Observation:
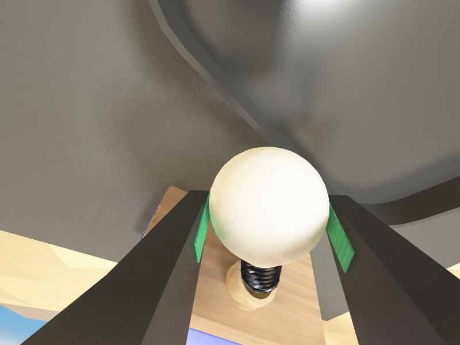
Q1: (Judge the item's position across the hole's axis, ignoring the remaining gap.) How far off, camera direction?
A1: 6.3 mm too close to the camera.
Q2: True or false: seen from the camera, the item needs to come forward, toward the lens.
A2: False
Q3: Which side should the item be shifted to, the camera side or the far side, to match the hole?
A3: The far side, 6.3 mm.
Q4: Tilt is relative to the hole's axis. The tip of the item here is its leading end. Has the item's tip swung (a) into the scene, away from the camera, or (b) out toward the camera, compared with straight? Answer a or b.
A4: a
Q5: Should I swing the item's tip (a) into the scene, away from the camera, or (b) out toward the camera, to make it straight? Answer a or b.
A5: b
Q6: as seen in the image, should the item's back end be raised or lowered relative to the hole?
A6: it should be lowered.
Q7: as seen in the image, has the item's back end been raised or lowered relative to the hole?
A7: it's been raised.
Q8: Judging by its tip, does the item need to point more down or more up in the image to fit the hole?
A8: up
